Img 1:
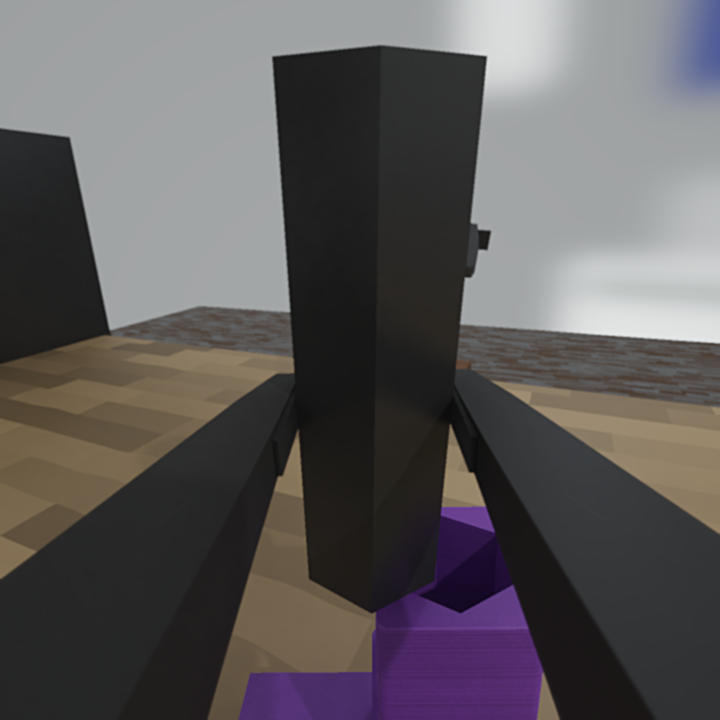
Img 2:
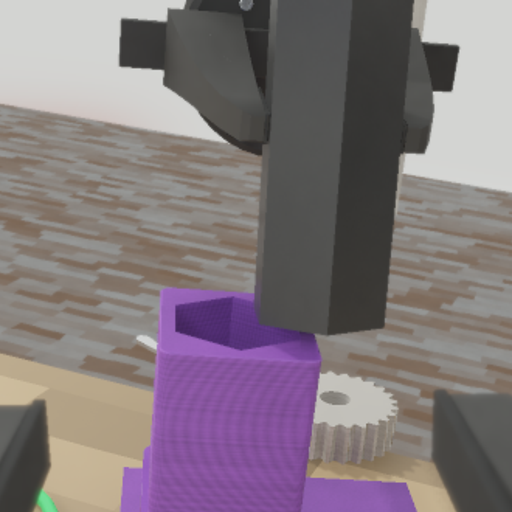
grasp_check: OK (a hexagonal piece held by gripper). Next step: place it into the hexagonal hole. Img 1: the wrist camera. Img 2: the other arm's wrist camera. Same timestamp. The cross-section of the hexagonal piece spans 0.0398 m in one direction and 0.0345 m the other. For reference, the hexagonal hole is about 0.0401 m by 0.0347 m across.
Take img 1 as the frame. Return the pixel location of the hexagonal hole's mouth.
(447, 557)

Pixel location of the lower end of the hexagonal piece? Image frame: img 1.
(371, 550)

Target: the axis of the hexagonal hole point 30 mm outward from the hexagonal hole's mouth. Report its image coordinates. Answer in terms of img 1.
(450, 468)

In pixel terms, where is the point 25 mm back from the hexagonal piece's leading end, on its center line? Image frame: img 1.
(372, 484)

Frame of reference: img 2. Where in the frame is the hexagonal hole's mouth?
(236, 322)

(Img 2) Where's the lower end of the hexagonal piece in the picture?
(317, 317)

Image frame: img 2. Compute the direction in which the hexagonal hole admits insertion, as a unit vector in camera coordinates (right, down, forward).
[-0.08, 0.90, 0.42]

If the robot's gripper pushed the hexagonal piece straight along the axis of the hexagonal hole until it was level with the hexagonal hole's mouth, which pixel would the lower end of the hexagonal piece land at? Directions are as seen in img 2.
(315, 326)

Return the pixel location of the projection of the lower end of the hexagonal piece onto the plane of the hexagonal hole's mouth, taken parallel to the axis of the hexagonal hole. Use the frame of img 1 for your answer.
(371, 558)

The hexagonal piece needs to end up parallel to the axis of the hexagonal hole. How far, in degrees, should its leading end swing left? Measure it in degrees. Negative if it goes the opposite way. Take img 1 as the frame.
-3

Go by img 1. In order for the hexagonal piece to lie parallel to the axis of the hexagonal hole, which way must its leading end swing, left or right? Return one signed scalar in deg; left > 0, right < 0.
-3

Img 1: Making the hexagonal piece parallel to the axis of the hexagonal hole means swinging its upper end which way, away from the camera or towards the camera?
Away

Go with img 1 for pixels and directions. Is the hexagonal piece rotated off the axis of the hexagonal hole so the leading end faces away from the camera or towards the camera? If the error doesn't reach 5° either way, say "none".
Away

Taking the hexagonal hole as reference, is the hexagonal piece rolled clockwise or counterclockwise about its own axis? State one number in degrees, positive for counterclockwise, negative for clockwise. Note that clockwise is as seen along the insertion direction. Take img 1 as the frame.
0

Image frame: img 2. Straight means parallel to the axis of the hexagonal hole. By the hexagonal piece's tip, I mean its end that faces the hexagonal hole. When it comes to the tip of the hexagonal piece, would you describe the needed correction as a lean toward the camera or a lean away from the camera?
Away

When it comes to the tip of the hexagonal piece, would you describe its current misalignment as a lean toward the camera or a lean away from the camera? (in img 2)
Toward

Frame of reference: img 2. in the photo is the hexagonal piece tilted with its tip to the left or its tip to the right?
right
